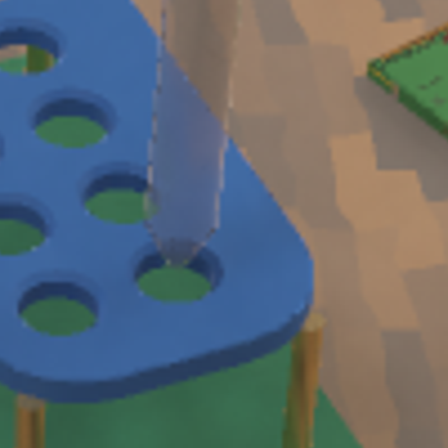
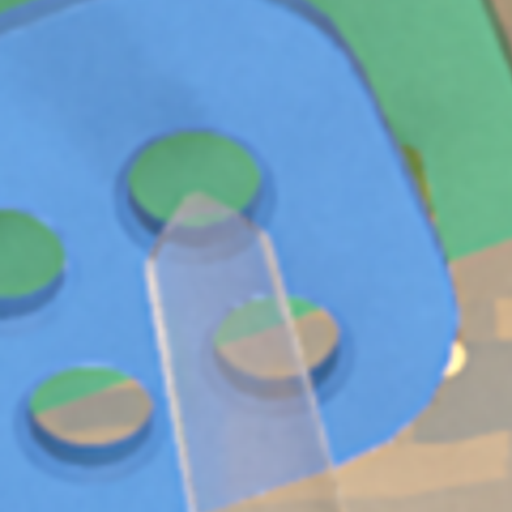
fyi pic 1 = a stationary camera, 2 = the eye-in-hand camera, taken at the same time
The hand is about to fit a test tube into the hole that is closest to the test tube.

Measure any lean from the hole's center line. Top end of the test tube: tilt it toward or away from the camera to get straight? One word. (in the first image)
away

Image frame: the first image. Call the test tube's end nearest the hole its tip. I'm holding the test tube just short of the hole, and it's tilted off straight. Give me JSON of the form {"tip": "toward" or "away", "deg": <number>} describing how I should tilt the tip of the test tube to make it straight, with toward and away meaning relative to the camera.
{"tip": "toward", "deg": 6}

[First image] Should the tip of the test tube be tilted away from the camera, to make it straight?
No
